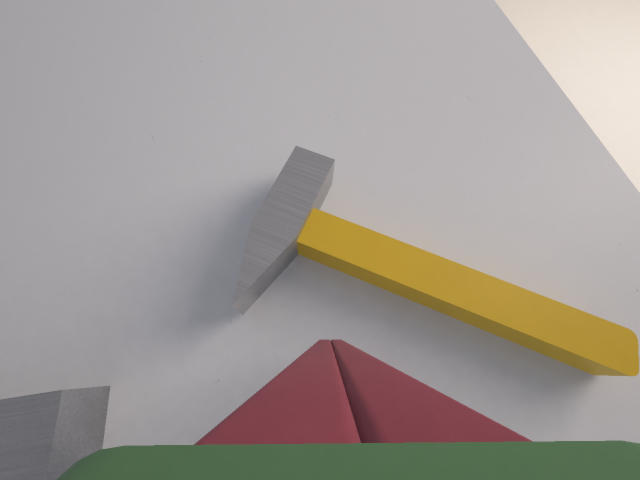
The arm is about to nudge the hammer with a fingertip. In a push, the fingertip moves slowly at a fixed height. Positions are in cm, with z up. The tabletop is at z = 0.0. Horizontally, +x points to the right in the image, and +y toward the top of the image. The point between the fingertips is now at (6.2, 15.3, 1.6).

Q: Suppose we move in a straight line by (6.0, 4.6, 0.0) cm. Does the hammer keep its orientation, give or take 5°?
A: No.
